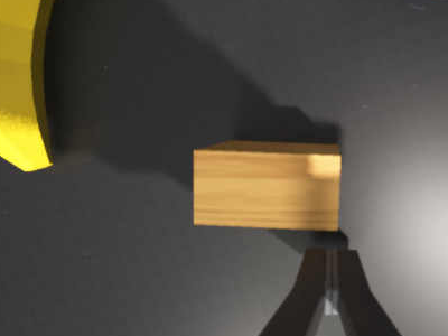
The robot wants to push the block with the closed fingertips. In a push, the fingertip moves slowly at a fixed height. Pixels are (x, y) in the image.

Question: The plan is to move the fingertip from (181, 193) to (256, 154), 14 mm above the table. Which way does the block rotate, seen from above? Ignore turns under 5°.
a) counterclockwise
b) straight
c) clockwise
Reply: c
